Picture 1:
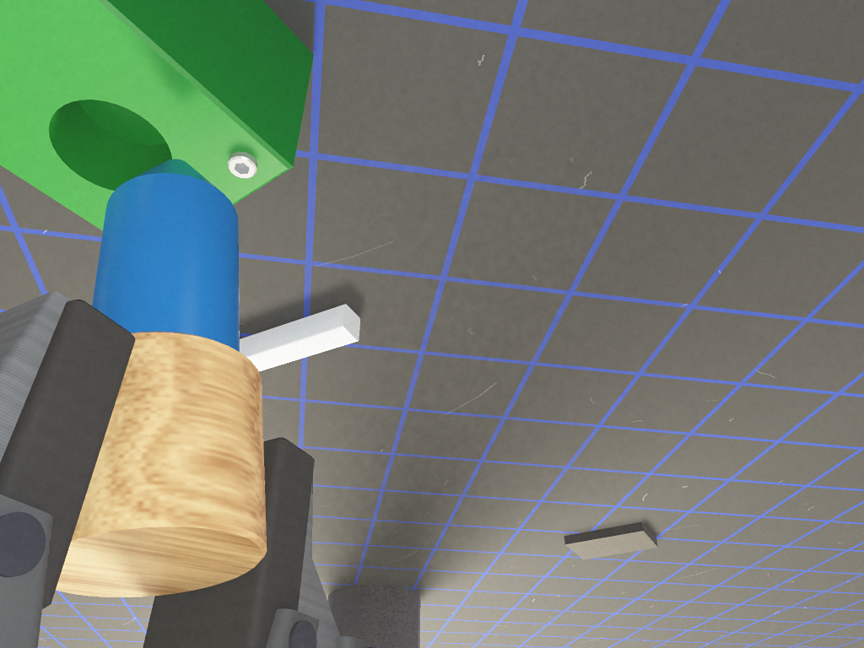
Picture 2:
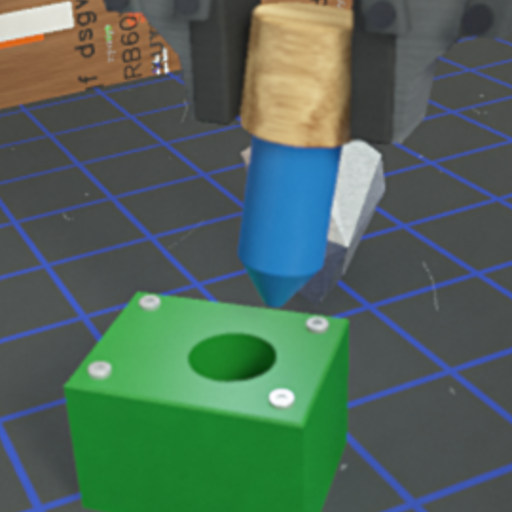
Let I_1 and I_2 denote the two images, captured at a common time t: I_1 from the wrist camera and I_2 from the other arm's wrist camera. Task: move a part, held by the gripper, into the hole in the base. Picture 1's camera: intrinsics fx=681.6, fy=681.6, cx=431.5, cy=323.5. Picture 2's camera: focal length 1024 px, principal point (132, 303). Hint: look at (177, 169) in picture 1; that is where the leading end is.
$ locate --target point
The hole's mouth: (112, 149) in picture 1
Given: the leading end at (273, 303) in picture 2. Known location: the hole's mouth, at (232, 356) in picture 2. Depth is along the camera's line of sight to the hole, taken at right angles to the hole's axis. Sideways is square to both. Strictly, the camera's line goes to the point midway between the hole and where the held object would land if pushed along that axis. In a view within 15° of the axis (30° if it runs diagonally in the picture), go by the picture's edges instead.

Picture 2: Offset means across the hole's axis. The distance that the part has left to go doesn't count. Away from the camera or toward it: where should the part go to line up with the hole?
Toward it
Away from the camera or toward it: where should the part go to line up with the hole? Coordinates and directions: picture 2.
Toward it
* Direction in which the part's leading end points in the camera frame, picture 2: [-0.07, 0.89, 0.46]
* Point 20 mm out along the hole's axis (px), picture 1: (71, 242)
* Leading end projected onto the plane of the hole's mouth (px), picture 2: (274, 331)
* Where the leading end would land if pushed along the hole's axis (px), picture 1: (187, 139)
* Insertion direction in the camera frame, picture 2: [0.09, 0.86, 0.51]
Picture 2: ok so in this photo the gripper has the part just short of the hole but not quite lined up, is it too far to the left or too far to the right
too far to the right
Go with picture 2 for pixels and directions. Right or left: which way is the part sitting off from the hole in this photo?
right
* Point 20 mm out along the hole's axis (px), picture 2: (227, 270)
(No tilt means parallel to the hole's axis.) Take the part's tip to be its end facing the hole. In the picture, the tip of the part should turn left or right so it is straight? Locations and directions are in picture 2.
right
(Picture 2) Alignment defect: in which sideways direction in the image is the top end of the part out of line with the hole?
Right
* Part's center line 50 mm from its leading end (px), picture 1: (157, 490)
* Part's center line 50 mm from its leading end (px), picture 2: (309, 59)
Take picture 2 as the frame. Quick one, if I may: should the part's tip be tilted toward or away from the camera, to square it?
Away
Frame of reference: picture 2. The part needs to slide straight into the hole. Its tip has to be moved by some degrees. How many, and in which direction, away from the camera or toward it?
4 degrees, away from the camera.
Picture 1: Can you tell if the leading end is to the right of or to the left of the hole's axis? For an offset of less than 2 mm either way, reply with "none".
Right
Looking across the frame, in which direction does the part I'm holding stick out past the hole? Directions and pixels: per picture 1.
To the right.
